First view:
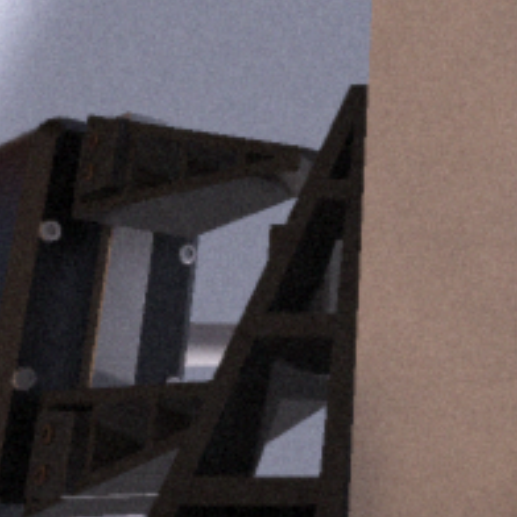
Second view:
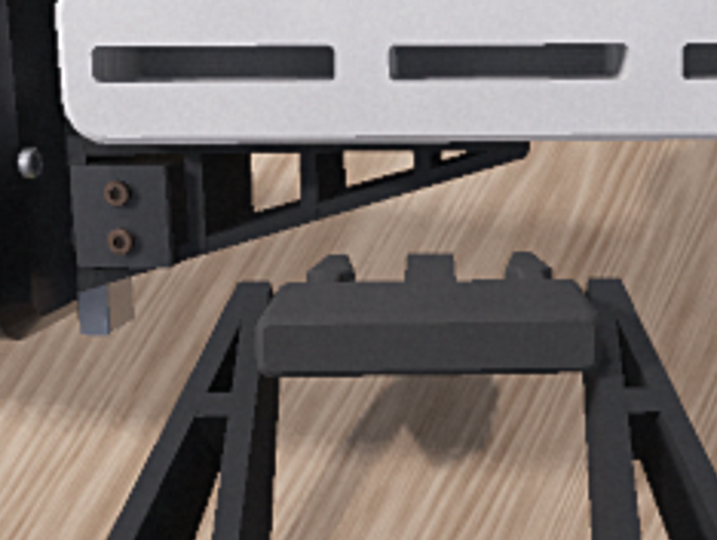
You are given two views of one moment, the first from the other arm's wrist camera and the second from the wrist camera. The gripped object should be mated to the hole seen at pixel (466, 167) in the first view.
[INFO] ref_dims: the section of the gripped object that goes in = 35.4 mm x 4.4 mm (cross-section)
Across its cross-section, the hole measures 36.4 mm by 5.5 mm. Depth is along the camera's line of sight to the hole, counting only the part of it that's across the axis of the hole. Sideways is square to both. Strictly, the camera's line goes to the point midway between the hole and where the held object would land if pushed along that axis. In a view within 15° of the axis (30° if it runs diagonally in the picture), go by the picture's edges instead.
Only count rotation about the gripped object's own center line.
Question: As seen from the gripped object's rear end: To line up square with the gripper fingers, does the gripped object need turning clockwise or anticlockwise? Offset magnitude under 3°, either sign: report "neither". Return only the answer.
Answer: neither
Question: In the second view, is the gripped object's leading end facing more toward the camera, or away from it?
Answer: away
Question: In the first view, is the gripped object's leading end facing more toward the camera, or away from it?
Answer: toward
